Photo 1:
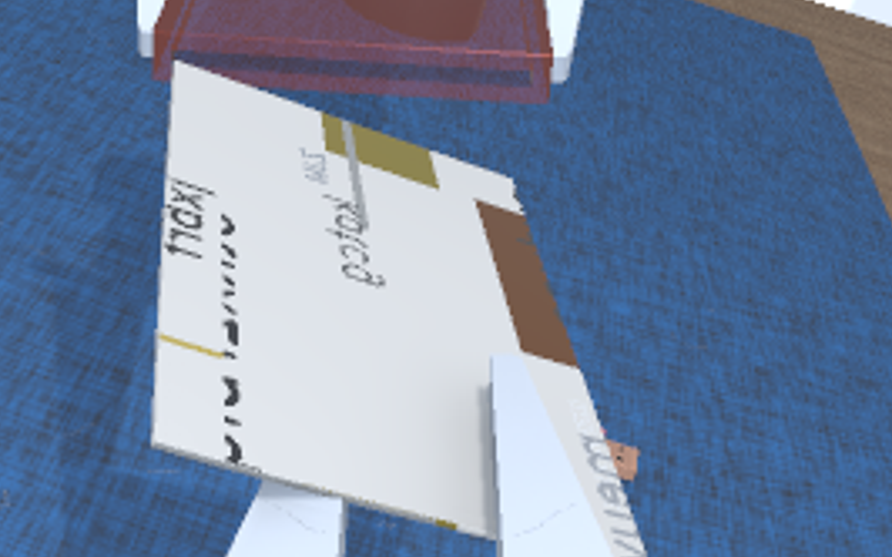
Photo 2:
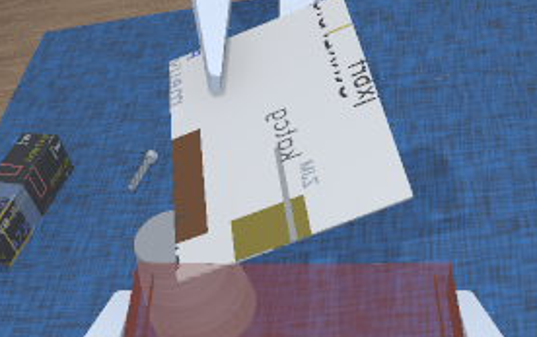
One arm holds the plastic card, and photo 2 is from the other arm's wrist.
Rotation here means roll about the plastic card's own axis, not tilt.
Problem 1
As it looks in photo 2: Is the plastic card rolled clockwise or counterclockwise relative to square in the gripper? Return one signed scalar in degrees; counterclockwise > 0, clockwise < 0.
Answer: 24
